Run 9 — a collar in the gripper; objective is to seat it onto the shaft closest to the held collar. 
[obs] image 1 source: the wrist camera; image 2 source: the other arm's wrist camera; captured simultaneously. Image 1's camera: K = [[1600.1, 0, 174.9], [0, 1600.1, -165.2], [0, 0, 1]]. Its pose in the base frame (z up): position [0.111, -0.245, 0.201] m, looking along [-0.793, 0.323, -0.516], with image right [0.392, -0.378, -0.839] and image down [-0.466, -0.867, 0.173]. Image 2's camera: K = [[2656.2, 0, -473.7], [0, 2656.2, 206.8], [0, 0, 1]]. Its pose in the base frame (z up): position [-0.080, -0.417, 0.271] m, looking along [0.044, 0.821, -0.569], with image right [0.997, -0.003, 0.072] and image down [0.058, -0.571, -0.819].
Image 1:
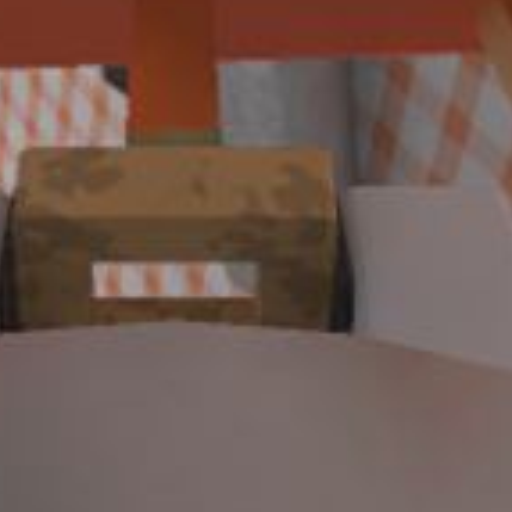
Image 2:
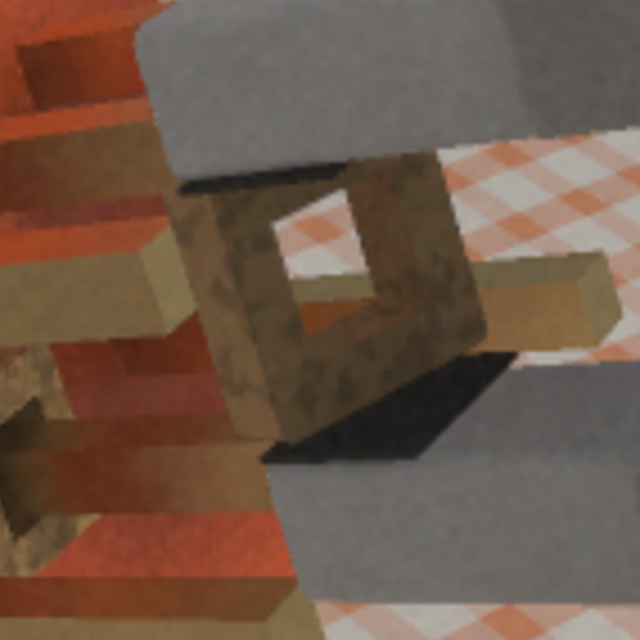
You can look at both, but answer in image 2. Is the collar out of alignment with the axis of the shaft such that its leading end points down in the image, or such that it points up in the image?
Up
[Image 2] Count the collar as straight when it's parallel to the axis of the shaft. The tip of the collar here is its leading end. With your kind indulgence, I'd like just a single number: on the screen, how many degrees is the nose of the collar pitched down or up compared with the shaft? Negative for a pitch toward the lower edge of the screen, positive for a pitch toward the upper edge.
+7°
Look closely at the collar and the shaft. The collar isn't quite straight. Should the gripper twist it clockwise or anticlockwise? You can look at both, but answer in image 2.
anticlockwise
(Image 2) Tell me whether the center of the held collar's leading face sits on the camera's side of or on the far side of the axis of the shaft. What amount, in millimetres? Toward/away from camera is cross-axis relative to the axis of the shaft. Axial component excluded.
0.2 mm to the far side
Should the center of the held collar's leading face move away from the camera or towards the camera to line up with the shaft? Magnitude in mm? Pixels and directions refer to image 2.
0.2 mm towards
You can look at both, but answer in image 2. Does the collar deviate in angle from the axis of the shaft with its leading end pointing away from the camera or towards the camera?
Away
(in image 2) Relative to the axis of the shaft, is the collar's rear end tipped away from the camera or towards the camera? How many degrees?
21° towards
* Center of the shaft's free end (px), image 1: x=174, y=174
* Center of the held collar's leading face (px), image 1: x=174, y=245
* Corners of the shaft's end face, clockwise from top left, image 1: x=125, y=132, x=221, y=129, x=223, y=215, x=129, y=219
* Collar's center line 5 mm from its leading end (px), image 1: x=174, y=298
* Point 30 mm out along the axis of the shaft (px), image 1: x=174, y=382
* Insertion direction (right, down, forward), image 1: [0.00, -0.26, 0.96]
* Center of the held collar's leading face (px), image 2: x=300, y=260
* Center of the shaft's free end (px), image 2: x=176, y=273
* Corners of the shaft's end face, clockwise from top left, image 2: x=139, y=250, x=184, y=213, x=211, y=295, x=168, y=334
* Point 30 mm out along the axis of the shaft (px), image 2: x=494, y=243
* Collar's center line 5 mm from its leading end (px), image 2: x=339, y=264
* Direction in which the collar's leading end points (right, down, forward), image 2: [-0.39, -0.04, 0.92]
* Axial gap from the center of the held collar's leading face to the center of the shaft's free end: 12.3 mm
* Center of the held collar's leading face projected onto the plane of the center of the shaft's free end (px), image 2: x=177, y=272
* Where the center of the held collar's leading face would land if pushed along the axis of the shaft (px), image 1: x=174, y=171
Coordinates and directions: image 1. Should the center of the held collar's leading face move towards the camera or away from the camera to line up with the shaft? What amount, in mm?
0.3 mm away
